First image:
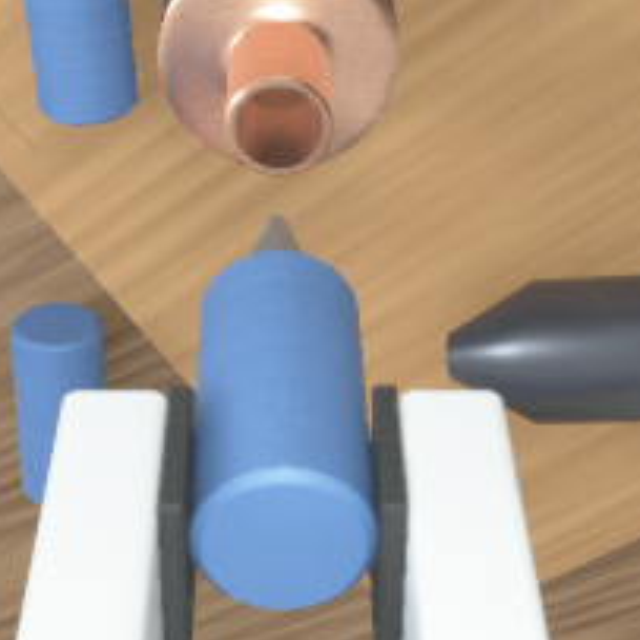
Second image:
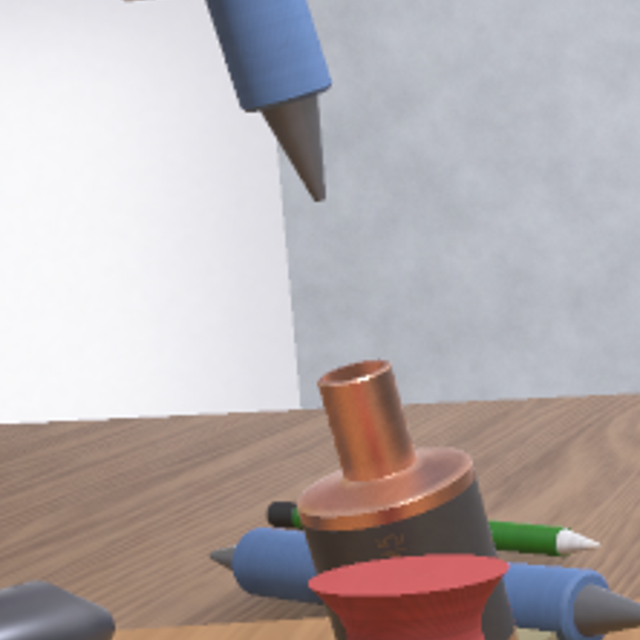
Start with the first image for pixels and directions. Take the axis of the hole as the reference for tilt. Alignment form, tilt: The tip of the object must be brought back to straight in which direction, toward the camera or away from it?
The tip must be brought back 3° away from the camera.
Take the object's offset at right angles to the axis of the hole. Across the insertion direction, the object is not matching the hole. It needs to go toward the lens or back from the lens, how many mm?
Back from the lens, 3.9 mm.
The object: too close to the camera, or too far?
Too close
